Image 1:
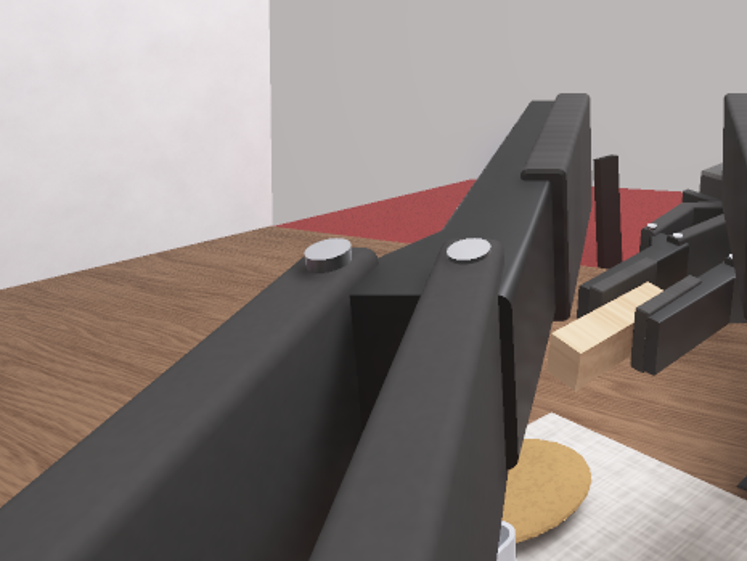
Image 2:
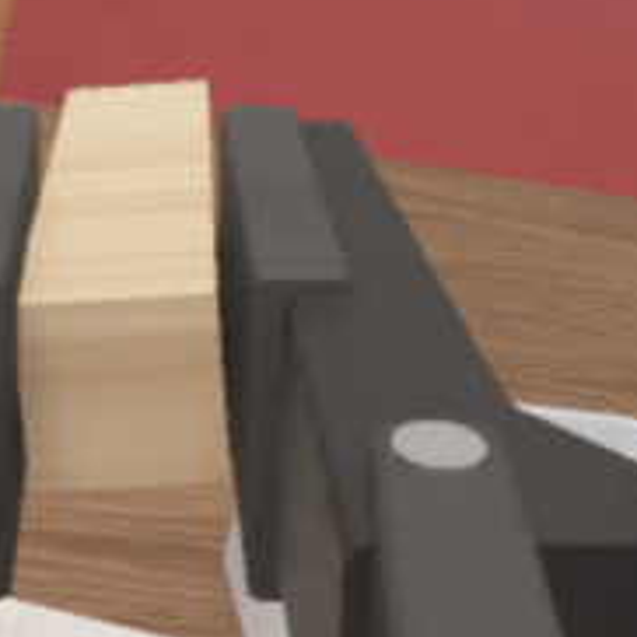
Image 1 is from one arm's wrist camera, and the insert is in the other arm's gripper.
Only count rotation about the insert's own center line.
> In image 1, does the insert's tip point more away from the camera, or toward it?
toward
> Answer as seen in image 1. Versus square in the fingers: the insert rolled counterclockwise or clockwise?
clockwise
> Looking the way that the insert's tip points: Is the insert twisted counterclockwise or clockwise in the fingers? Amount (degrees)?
5° counterclockwise
